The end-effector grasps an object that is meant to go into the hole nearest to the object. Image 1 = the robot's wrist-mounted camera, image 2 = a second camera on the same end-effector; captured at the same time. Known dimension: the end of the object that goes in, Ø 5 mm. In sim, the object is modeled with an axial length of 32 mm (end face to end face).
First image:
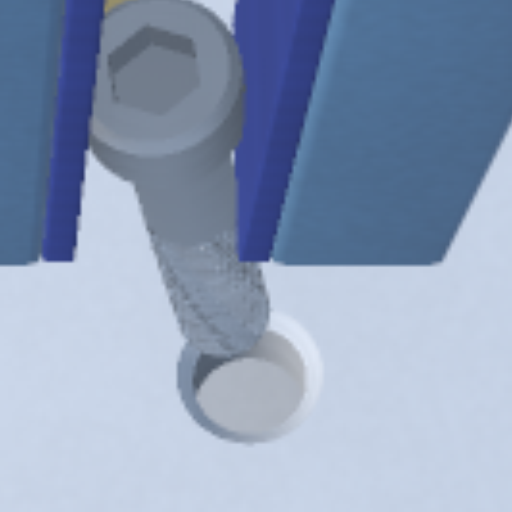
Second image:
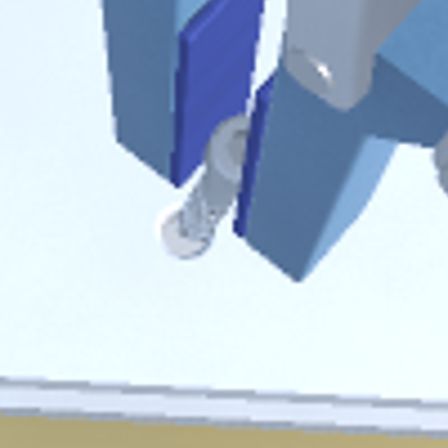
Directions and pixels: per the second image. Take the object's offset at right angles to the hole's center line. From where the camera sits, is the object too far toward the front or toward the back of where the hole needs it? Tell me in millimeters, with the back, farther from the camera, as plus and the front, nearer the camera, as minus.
-1 mm
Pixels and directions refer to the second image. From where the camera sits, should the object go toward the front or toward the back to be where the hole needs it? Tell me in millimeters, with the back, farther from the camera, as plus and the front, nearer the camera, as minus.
+1 mm
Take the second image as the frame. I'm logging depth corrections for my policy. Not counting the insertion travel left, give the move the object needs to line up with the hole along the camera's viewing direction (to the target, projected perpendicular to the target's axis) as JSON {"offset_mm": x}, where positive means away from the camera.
{"offset_mm": 1}
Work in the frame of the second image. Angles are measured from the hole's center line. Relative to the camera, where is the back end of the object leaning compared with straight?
Toward the camera
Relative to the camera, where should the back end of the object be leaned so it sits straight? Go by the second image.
Away from the camera
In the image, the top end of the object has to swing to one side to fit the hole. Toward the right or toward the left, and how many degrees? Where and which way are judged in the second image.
Toward the left, 5°
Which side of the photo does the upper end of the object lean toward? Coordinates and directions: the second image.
The right.
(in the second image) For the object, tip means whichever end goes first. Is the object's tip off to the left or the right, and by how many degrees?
The left, 5°
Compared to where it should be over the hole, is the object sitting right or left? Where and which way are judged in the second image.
right
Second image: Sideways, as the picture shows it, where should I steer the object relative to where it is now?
Further left
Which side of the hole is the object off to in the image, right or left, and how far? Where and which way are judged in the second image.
Right, 1 mm
